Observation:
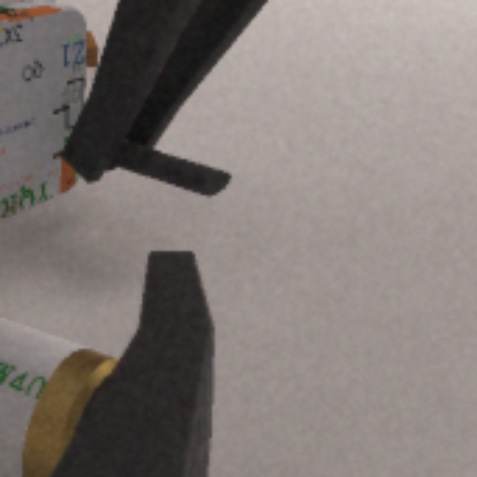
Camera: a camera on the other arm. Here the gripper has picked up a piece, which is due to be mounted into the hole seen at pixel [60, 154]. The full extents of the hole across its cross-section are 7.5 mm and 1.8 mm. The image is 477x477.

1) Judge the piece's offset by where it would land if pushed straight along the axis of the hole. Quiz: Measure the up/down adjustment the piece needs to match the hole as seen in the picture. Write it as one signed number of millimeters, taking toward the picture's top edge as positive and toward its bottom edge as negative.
-6.3 mm
